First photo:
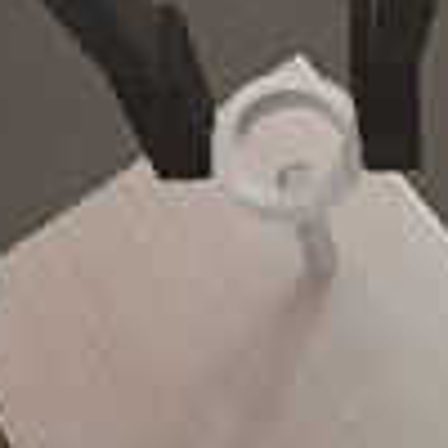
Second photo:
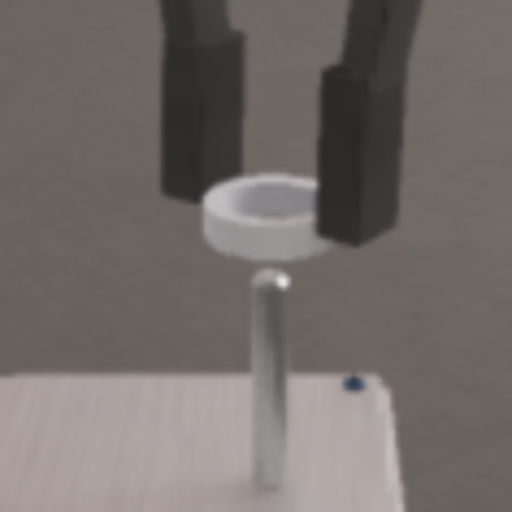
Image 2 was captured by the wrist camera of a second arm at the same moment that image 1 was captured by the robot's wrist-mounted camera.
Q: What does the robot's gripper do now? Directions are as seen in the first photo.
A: It's lined up and straight, so slide it straight on.
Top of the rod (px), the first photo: [296, 179]
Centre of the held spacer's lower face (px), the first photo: [291, 155]
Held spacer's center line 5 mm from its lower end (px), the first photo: [287, 142]
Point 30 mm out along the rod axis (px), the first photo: [271, 94]
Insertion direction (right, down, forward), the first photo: [0.04, 0.44, 0.90]
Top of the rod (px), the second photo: [269, 275]
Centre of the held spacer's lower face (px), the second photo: [272, 234]
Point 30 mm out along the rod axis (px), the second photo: [270, 113]
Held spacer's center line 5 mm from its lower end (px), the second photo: [273, 207]
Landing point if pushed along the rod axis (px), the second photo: [272, 273]
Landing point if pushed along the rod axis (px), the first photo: [297, 175]
